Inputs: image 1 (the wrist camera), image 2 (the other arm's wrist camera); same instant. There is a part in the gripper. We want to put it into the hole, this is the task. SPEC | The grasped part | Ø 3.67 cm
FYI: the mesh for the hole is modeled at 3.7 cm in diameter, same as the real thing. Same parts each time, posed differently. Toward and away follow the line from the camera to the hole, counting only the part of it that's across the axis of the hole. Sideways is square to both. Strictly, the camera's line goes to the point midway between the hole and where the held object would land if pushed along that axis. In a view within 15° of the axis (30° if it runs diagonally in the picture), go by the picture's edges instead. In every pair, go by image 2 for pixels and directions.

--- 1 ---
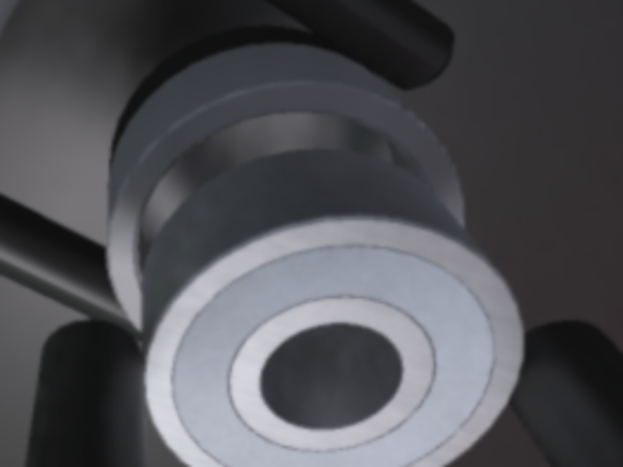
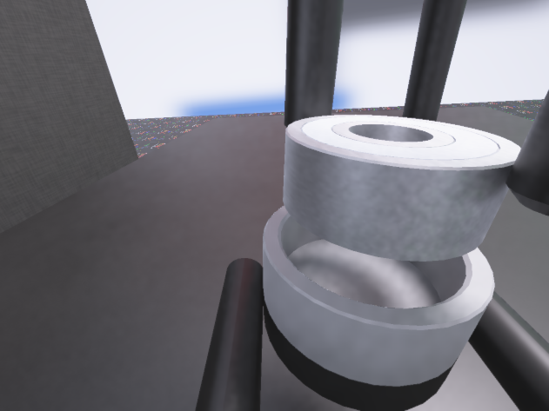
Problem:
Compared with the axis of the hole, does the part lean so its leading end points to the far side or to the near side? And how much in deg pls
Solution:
0°
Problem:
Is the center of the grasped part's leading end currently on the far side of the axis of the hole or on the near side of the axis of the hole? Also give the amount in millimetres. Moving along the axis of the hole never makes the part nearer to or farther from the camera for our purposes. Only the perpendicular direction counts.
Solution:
0.0 mm

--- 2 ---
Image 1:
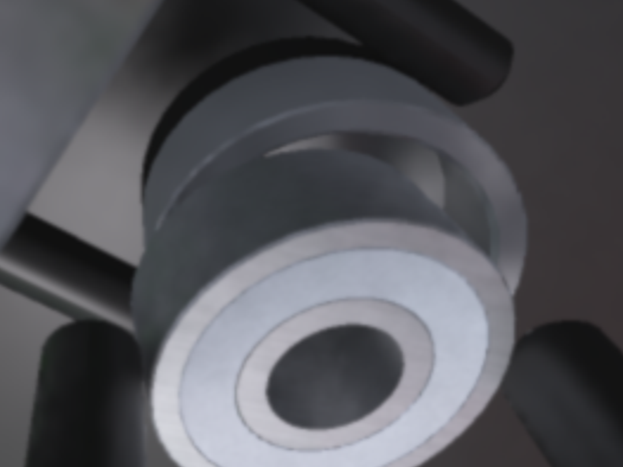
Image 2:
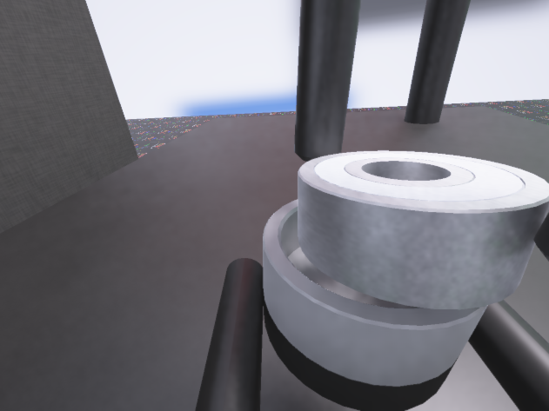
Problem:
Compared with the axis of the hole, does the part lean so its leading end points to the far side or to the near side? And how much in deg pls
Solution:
4° to the near side
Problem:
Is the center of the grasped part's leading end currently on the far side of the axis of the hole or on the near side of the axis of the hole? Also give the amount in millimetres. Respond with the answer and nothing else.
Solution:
3.3 mm to the near side

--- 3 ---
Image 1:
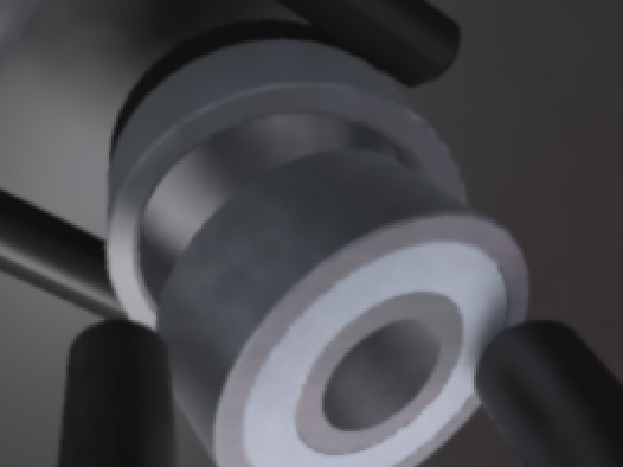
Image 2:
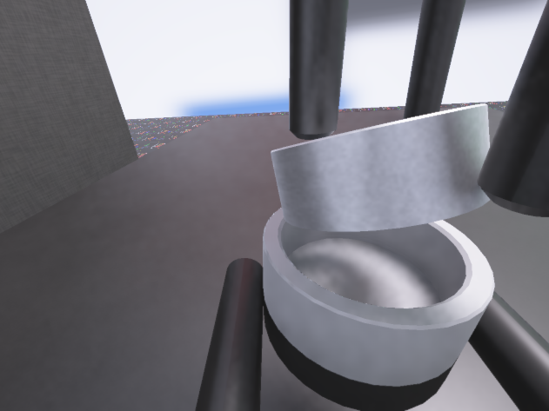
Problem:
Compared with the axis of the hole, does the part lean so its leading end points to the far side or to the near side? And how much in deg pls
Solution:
11° to the near side
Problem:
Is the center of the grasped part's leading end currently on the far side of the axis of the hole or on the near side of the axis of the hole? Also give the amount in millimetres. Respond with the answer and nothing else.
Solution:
0.0 mm

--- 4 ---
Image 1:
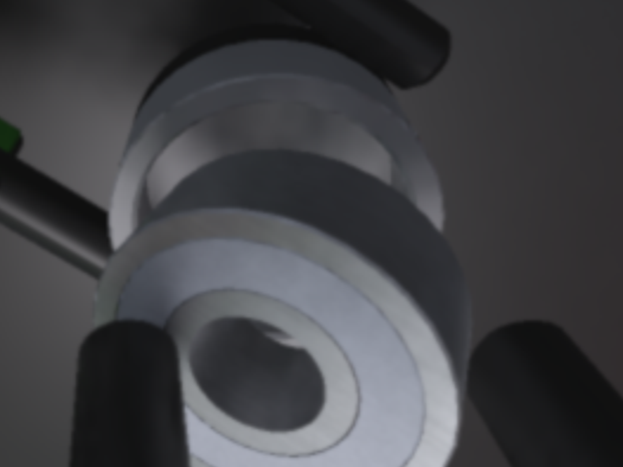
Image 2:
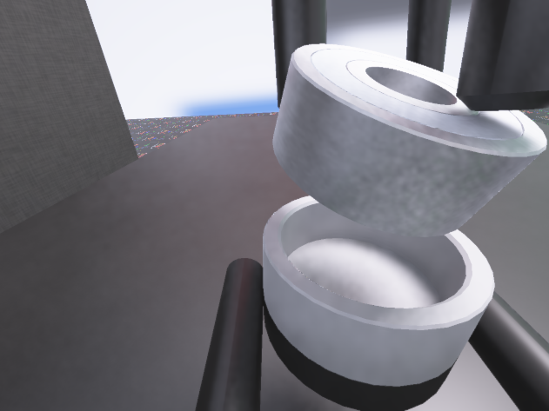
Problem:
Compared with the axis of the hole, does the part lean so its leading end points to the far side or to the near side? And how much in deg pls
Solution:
11° to the far side

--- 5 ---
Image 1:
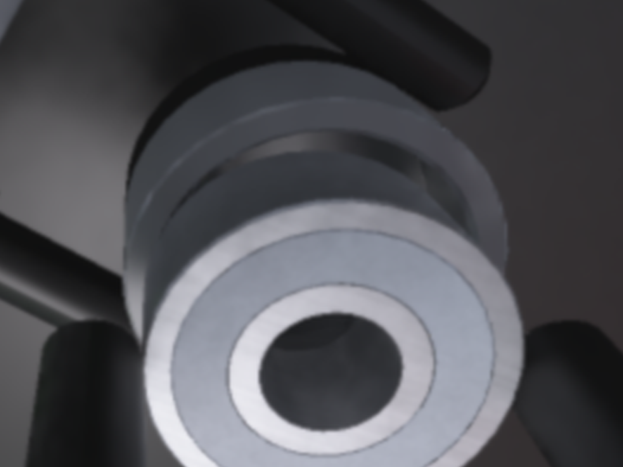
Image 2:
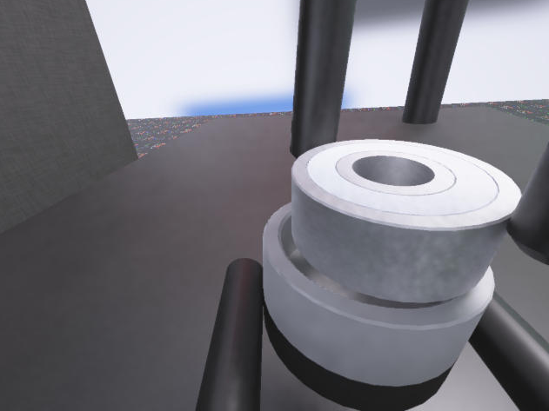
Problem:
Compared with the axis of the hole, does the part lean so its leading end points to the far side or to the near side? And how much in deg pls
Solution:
4° to the far side
